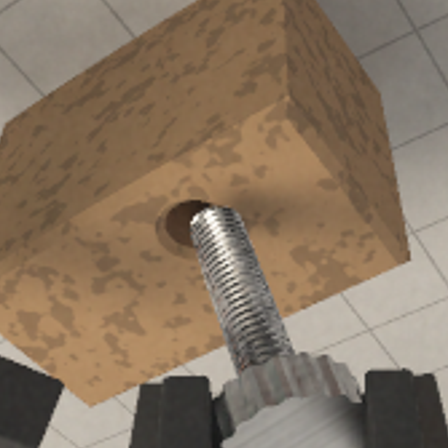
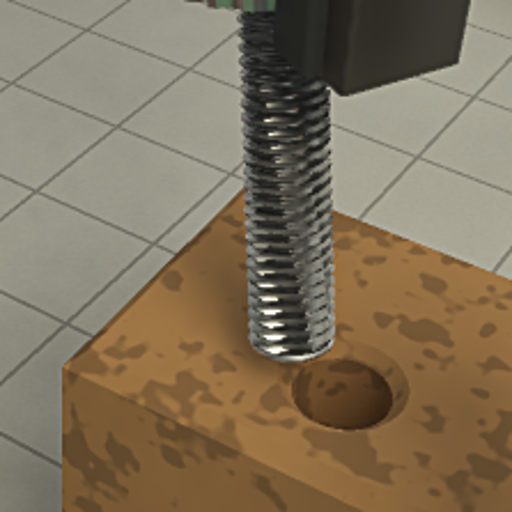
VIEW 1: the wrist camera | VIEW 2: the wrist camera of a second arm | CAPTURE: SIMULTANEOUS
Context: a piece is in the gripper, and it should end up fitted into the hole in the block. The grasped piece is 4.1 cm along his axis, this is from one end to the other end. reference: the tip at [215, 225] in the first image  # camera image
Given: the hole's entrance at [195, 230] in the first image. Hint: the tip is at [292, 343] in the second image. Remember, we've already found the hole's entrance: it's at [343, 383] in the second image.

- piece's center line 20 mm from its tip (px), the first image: [250, 321]
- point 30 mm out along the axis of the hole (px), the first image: [186, 381]
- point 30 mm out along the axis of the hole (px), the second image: [382, 117]
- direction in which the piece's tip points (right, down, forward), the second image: [0.06, 0.92, 0.38]
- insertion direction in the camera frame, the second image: [-0.03, 0.81, 0.59]
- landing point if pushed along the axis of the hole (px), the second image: [288, 372]
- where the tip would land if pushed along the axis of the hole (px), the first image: [215, 209]
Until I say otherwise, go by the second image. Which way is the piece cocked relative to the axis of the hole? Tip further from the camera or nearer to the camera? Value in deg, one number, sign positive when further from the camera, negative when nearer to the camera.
-13
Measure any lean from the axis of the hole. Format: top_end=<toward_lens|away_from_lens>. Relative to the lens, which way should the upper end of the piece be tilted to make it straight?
top_end=toward_lens
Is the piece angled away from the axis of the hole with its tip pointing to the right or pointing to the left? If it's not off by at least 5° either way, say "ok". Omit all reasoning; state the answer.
right
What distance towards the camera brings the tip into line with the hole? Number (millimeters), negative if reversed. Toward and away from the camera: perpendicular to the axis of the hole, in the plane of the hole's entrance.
0
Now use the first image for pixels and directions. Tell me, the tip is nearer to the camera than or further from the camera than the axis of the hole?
nearer
